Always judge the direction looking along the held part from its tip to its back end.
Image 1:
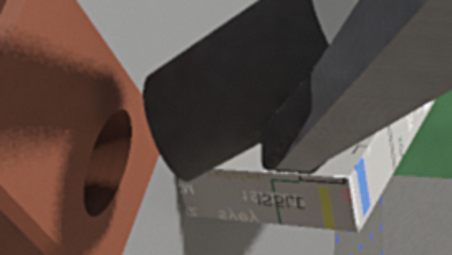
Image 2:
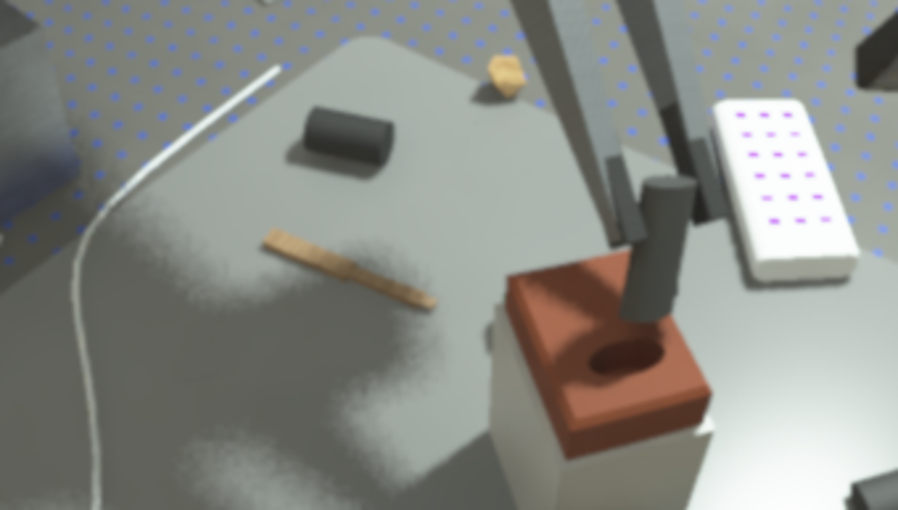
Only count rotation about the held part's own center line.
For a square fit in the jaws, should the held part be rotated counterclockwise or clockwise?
Counterclockwise

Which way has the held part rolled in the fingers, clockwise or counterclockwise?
Clockwise
